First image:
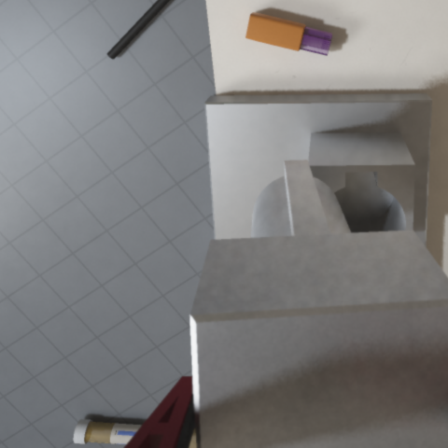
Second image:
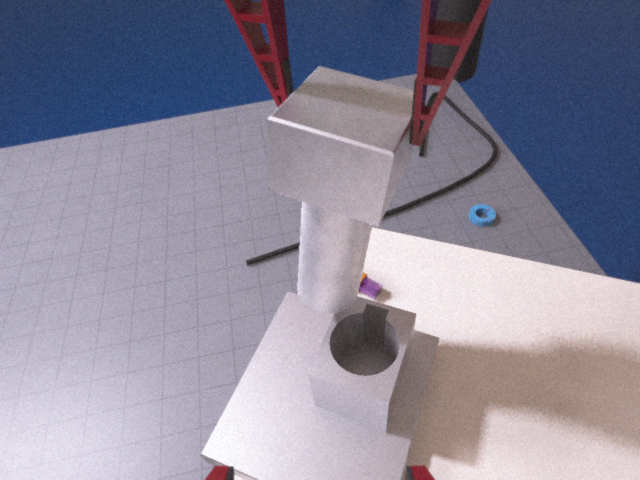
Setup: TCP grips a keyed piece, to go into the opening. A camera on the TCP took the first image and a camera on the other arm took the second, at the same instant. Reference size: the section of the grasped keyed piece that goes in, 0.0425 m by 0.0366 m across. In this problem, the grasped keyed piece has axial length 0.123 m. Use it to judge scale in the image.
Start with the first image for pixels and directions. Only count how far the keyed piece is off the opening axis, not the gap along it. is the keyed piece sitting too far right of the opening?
no
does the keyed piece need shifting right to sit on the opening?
yes
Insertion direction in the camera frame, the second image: [0.08, 0.65, 0.76]
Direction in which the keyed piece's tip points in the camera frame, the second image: [-0.07, 0.69, 0.72]
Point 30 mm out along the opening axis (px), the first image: (365, 260)
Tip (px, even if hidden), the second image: (327, 289)
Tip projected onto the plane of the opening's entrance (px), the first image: (299, 195)
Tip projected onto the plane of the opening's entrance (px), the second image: (329, 307)
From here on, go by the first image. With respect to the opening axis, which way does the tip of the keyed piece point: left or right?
Left
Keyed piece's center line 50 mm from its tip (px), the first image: (305, 267)
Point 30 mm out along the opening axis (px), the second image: (364, 316)
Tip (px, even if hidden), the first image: (296, 215)
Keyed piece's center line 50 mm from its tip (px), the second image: (335, 230)
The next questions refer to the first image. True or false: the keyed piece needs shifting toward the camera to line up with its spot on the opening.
False
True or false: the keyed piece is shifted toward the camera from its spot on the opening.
True
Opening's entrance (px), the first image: (361, 226)
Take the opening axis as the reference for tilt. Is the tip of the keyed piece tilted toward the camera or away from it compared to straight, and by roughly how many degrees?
Away from the camera, 6°
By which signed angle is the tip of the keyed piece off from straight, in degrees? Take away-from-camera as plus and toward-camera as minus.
+6°
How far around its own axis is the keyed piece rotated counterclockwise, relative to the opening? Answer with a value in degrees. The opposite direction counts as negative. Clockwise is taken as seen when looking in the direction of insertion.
-1
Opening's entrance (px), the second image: (364, 342)
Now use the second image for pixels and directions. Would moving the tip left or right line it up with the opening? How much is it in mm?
Right, 19.9 mm
